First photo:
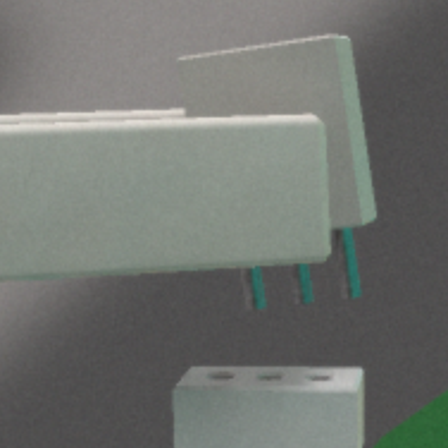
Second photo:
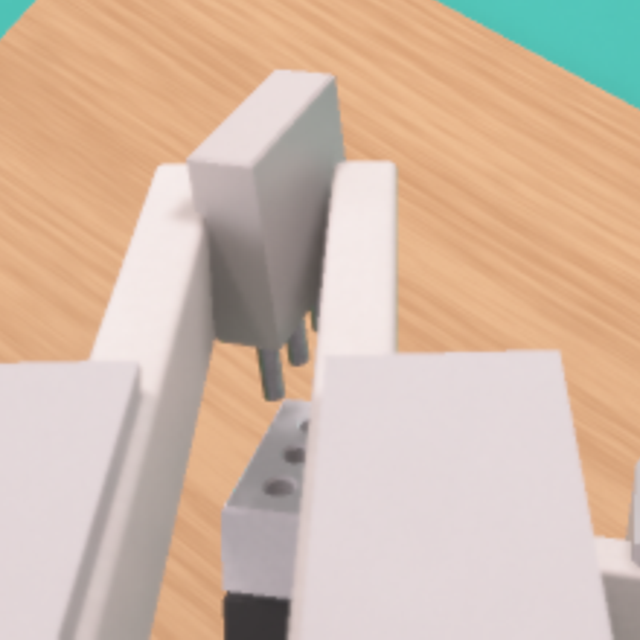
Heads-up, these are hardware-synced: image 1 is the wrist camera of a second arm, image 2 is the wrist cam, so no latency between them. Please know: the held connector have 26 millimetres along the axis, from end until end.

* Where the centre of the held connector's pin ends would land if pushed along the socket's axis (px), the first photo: (304, 374)
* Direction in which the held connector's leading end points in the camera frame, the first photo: [0.13, 0.98, 0.13]
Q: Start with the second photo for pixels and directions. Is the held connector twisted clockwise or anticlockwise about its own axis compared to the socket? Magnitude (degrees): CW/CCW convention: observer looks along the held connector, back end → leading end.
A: 9° clockwise
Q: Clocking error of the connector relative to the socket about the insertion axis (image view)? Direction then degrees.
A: CW 9 deg
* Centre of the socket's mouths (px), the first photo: (271, 376)
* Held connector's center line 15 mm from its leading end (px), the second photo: (279, 221)
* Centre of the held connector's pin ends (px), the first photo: (304, 302)
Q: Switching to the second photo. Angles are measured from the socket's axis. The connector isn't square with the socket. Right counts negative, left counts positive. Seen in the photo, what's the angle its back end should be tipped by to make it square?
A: -6°
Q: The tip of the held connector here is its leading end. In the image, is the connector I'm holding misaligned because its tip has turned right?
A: Yes
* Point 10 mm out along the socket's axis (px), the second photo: (296, 355)
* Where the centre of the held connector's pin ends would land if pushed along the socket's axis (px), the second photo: (299, 432)
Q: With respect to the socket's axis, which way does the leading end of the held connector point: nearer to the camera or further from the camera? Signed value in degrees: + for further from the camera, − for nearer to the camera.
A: 7
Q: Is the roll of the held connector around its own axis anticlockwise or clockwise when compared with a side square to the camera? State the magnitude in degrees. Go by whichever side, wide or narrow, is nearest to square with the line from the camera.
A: 31° clockwise
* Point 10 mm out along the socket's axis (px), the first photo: (269, 280)
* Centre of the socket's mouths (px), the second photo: (297, 453)
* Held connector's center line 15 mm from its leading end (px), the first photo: (281, 156)
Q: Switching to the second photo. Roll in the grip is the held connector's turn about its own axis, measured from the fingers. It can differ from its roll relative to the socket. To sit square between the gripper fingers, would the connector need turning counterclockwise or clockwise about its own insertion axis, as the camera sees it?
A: Counterclockwise
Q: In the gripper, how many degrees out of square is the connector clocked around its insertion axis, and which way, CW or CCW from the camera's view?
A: 22° CW
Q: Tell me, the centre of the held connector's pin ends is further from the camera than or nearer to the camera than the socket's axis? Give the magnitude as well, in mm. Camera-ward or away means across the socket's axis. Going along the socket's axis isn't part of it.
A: 3.4 mm further
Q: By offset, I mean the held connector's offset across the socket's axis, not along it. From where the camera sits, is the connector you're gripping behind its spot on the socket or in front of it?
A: Behind
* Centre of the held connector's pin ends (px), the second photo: (299, 359)
